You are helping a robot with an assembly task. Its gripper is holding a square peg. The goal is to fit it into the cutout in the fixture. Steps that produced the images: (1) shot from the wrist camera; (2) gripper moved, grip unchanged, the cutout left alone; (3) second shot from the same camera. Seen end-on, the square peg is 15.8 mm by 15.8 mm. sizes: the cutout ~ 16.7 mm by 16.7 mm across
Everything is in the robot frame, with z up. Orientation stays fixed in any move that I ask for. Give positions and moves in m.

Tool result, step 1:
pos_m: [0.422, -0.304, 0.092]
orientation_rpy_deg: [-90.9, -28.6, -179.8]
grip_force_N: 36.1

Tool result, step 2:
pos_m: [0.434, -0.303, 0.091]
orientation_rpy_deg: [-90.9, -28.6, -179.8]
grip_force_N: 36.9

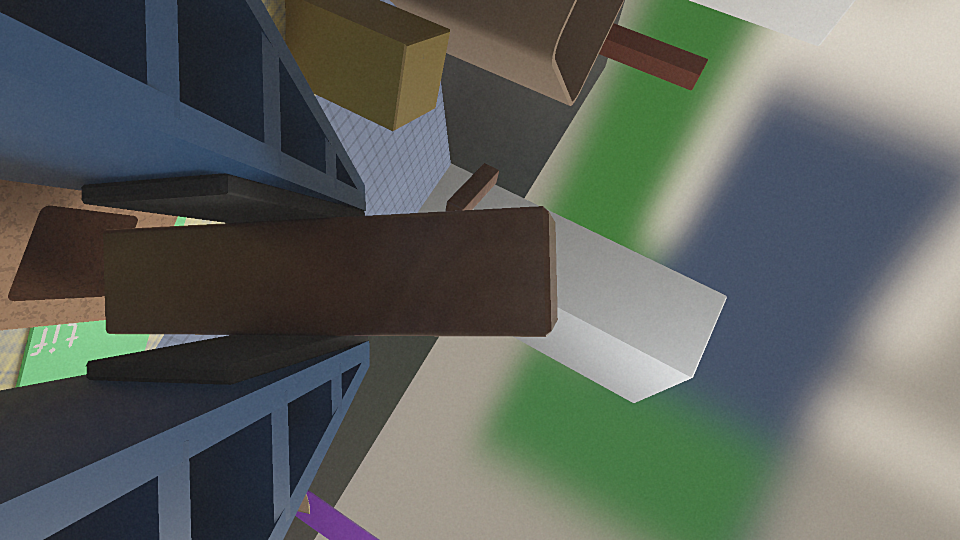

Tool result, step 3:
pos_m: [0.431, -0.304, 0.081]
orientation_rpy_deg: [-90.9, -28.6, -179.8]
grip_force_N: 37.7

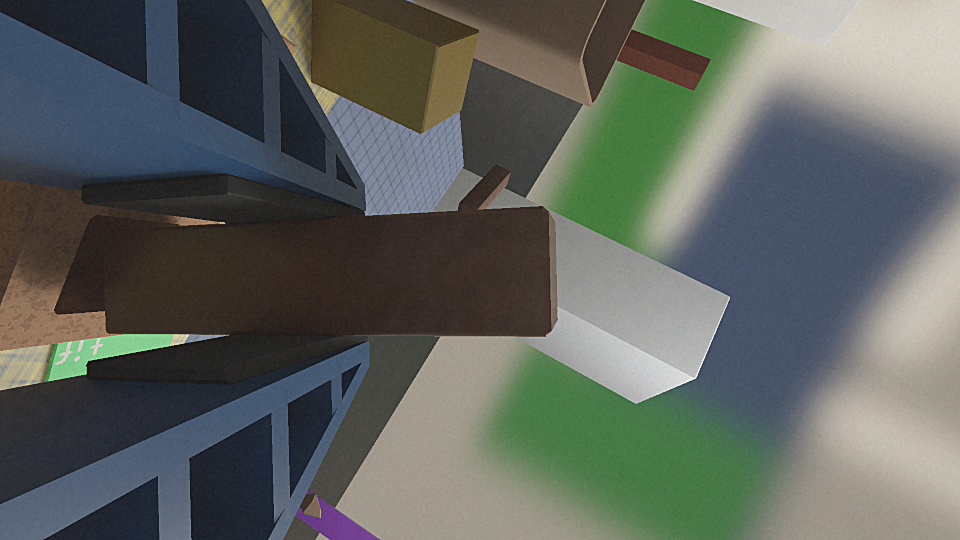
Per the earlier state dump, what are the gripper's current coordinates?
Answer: [0.431, -0.304, 0.081]
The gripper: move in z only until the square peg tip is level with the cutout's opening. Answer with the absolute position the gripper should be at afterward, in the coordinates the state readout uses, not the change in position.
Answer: [0.431, -0.304, 0.077]
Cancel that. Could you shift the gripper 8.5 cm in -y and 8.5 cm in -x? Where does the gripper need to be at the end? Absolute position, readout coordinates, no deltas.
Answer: [0.346, -0.389, 0.081]
